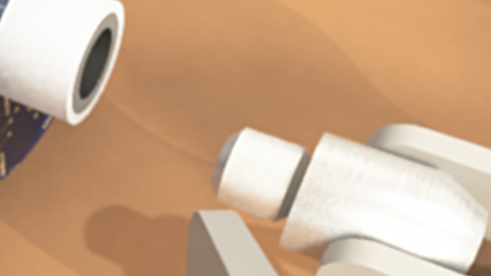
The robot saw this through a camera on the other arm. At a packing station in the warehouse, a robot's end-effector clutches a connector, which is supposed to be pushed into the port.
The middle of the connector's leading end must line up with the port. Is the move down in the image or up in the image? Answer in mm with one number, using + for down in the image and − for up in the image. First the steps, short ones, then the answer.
Tip at (221, 160), port at (95, 64)
Gap along the axis ≈ 26.9 mm
Pushed straight in, it lands at (80, 105)
Its miss has a component of 43.6 px down in the image
Scale that way ≈ 5.68 px/mm
Offset = 43.6 / 5.68 = 7.7 mm
Answer: -7.7

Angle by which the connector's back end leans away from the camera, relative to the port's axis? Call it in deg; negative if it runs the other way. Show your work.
If it were straight, the connector would be seen about 85° from end-on
It's seen about 82° from end-on
Its back end leans 85 - 82 = 3° towards the camera, so its tip points away from the camera
Answer: -3

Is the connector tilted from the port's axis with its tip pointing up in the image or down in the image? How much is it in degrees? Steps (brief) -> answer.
Tip at (221, 160)
30 mm back along its center line: (401, 225)
If it were straight, that would be at (397, 230)
The difference has a component of 5.7 px up in the image
At about 6.36 px/mm, that's 5.7 / 6.36 = 0.9 mm
Its back end leans asin(0.9 / 30) = 2° that way, so its tip points down in the image
Answer: down, 2°

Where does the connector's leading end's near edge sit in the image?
(217, 160)

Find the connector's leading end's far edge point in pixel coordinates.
(225, 161)

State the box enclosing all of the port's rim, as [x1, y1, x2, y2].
[78, 27, 112, 99]

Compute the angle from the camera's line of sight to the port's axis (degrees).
74°

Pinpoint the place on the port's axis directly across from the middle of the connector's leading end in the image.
(239, 118)

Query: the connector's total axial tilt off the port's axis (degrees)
3°
